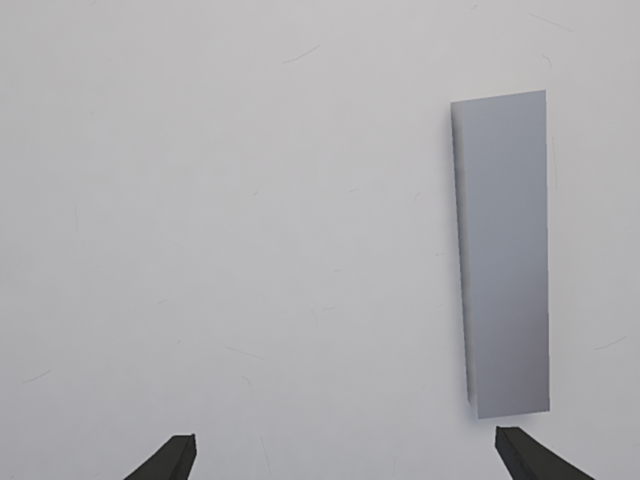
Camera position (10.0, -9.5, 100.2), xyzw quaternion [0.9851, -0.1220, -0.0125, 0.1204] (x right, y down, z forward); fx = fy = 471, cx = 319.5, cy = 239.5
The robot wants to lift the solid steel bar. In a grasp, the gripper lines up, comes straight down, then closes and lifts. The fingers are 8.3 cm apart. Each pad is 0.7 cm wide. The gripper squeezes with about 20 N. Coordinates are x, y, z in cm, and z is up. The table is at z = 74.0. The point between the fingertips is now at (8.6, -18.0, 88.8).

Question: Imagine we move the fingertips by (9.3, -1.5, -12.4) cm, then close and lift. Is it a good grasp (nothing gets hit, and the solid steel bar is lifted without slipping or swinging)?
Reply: No
